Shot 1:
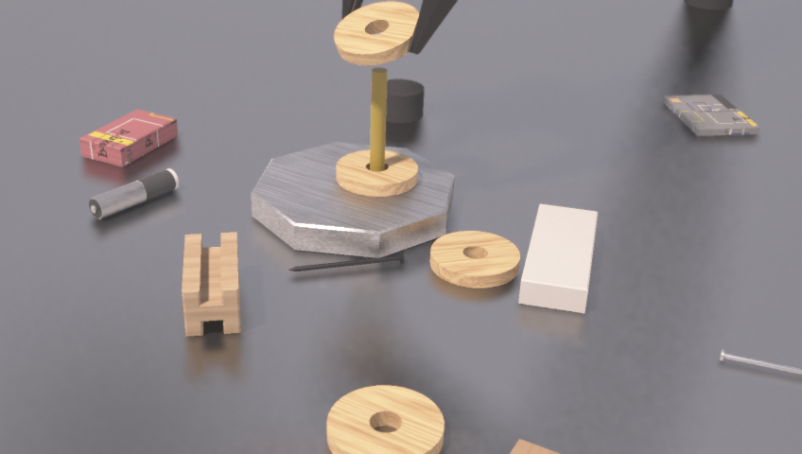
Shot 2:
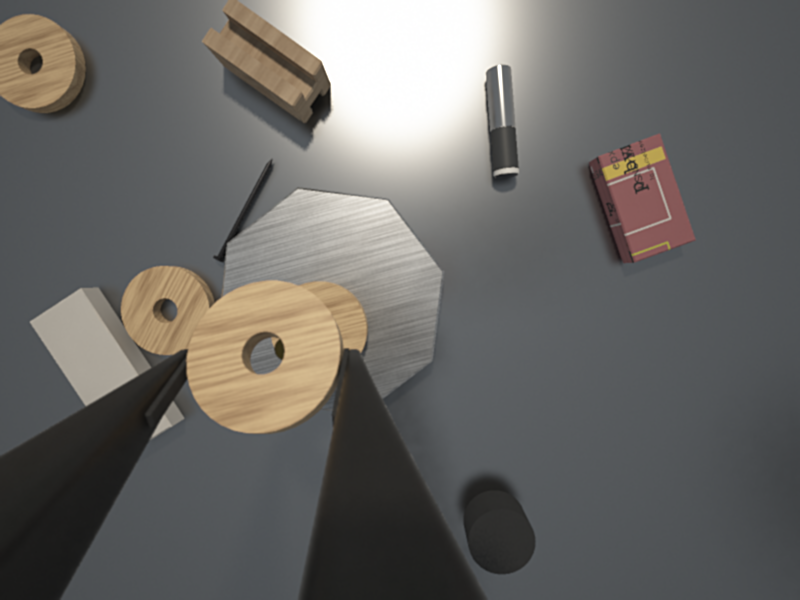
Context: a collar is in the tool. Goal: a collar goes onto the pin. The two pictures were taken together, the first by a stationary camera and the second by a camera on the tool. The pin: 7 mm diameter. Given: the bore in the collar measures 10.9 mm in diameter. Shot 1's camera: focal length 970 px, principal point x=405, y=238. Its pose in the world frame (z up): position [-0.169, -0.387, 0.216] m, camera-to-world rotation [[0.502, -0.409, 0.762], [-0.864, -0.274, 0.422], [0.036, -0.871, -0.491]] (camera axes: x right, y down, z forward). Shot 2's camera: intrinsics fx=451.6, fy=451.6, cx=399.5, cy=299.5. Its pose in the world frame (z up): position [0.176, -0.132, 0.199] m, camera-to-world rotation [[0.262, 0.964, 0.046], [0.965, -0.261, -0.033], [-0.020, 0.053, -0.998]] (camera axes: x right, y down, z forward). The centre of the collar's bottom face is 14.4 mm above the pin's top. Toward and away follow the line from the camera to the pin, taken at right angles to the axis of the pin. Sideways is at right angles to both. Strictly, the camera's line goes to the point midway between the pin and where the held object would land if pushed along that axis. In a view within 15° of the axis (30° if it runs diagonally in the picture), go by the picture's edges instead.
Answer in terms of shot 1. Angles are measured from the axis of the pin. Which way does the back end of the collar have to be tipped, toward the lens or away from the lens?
Away from the lens

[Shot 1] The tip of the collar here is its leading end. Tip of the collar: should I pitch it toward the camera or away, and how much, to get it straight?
Toward, 17°

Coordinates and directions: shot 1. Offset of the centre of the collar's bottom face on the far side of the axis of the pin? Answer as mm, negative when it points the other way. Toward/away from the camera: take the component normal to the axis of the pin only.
0.0
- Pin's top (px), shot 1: x=379, y=70
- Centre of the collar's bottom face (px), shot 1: x=380, y=38
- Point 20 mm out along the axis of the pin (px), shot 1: x=380, y=26
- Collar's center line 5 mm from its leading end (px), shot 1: x=377, y=29
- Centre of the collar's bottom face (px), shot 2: x=271, y=357
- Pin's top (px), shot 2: x=285, y=349
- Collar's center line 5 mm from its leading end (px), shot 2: x=264, y=353
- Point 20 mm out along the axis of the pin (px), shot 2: x=264, y=361
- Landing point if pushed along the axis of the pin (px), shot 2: x=286, y=348
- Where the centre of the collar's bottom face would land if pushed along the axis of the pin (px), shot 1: x=379, y=70
